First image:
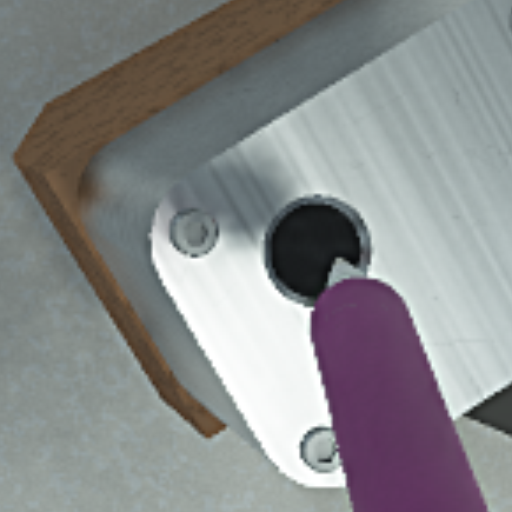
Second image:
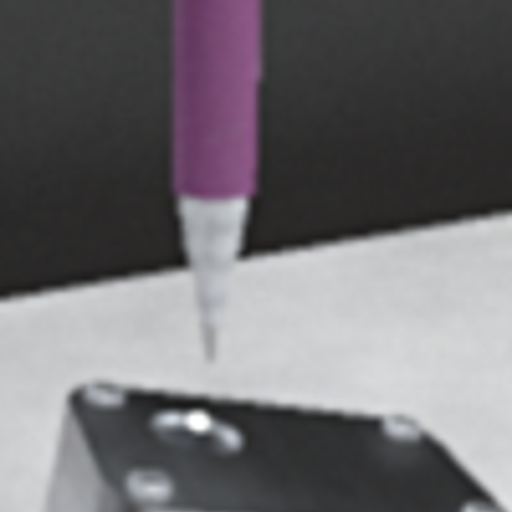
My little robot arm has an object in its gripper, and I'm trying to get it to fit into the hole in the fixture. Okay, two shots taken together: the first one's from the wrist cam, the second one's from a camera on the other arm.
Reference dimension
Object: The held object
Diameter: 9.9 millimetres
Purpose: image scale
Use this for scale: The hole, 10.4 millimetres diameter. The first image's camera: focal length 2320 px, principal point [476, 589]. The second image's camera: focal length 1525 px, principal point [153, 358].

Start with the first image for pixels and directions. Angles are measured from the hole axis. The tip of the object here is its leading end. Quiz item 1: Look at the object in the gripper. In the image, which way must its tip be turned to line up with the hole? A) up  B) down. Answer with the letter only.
B
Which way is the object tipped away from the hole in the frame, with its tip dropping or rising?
rising
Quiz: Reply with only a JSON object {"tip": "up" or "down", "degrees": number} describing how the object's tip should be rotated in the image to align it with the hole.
{"tip": "down", "degrees": 12}
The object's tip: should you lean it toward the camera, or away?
toward
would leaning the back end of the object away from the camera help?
yes
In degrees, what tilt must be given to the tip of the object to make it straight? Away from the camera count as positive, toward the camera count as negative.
-5°
